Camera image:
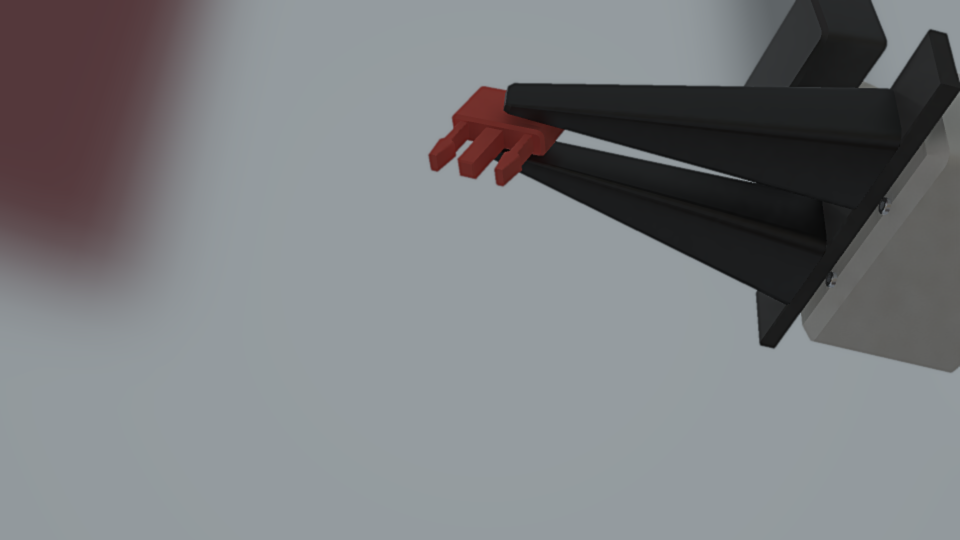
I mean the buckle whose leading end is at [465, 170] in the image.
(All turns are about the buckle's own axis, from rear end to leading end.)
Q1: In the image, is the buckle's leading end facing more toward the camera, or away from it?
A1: toward

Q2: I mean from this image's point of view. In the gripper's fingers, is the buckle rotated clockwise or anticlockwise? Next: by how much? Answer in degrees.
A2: 23° anticlockwise

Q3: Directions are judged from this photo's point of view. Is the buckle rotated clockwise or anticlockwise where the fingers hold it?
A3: anticlockwise

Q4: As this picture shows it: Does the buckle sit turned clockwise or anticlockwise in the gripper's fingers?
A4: anticlockwise
